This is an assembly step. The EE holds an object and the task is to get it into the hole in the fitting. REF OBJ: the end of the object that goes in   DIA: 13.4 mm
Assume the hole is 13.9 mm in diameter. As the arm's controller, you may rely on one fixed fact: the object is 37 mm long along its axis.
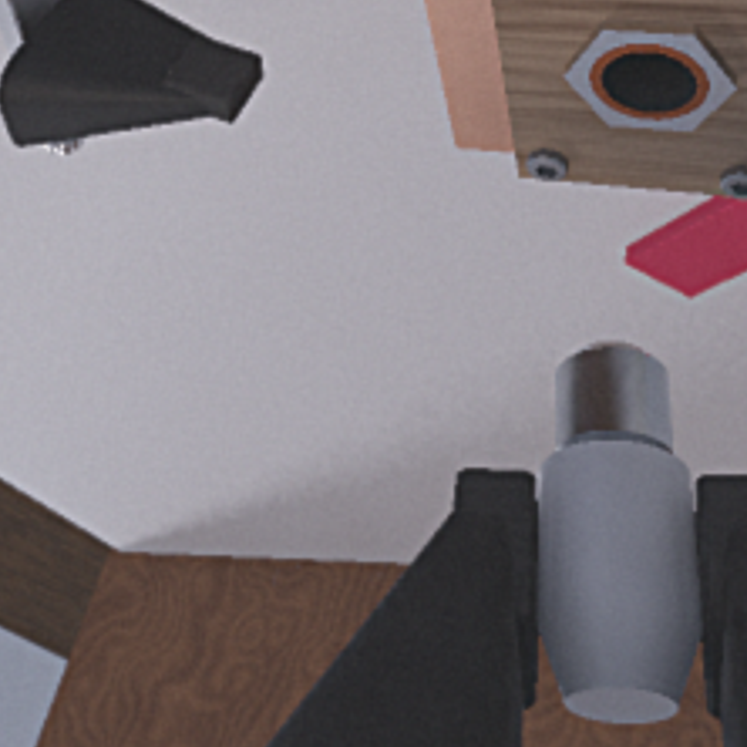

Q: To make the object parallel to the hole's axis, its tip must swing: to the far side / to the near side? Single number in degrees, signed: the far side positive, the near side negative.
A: -4
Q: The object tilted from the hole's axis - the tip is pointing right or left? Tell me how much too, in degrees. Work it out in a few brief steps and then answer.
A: Tip at [611, 361]
30 mm back along its center line: [619, 631]
If it were straight, that would be at [581, 633]
The difference has a component of 37.6 px right
At about 10.01 px/mm, that's 37.6 / 10.01 = 3.8 mm
Its tail end leans asin(3.8 / 30) = 7° that way, so its tip points left
Answer: 7° left
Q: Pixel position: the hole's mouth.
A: [648, 82]
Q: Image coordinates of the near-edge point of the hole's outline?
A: [652, 51]
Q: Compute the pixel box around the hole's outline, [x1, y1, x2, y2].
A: [601, 51, 697, 112]
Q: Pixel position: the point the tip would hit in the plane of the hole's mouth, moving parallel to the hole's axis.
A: [642, 86]
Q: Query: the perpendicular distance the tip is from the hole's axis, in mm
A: 1.4
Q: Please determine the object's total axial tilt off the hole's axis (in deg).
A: 8
